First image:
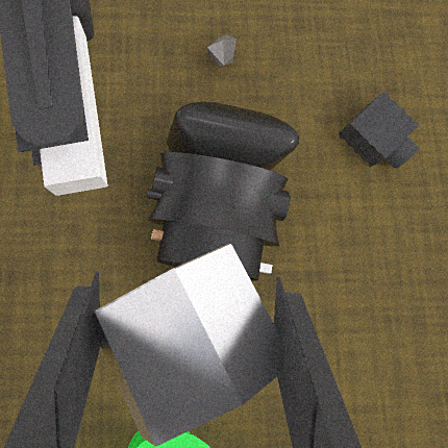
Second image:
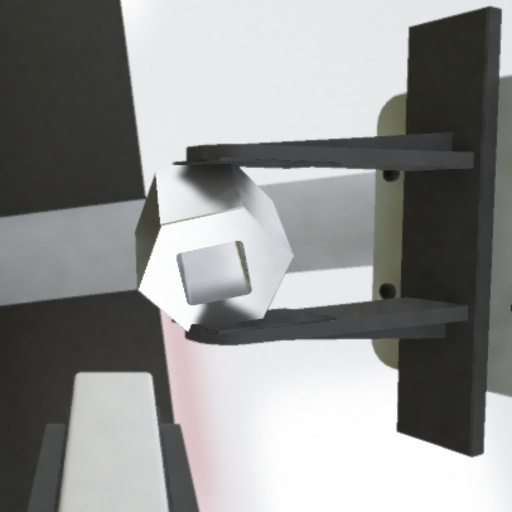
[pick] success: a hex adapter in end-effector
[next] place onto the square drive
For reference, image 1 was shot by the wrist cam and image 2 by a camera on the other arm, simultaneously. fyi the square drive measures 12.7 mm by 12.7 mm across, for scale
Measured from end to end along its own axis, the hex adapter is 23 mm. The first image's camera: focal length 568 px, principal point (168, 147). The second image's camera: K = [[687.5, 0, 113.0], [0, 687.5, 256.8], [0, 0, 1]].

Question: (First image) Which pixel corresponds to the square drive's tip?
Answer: (77, 186)

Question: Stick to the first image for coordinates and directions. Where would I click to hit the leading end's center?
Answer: (157, 281)

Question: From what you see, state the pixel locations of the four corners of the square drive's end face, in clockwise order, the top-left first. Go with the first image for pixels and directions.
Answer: (43, 185), (100, 176), (108, 186), (56, 195)

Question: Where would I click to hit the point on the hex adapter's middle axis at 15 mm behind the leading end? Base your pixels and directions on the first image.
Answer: (195, 358)

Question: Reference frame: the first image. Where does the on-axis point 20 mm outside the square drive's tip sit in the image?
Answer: (88, 274)

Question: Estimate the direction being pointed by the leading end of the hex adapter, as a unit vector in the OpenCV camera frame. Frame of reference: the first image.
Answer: [-0.45, -0.86, 0.25]

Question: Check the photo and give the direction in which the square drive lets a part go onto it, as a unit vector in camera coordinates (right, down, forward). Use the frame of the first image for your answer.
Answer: [-0.17, -0.95, 0.25]

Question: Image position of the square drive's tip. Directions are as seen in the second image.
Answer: (113, 407)

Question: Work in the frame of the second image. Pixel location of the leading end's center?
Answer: (214, 274)

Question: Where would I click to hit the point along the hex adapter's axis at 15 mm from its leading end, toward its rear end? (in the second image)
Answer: (206, 234)

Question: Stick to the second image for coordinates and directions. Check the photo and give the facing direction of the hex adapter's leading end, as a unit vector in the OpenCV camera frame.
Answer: [-0.01, 0.54, -0.84]

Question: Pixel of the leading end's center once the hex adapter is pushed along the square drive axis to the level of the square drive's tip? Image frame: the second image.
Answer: (236, 319)

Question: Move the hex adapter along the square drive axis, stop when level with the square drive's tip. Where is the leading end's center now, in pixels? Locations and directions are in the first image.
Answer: (137, 154)

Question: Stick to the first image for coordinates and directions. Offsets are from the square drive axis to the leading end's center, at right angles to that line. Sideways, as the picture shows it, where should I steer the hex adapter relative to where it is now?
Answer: Further left

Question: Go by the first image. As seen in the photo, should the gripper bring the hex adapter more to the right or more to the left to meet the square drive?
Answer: It should bring it more to the left.

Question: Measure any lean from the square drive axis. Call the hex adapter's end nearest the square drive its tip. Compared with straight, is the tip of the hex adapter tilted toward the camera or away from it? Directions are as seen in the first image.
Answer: The tip is tilted 2° away from the camera.

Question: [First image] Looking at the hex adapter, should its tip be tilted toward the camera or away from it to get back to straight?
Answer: toward

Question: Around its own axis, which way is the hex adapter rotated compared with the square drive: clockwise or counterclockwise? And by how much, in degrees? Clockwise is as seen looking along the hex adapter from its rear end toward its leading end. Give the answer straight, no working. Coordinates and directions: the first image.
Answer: 15 deg clockwise

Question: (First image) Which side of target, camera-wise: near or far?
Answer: Near.

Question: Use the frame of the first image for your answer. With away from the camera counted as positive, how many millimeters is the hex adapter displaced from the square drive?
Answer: -21 mm

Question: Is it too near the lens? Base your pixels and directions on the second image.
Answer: Yes

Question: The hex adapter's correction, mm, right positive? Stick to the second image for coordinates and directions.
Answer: -22 mm
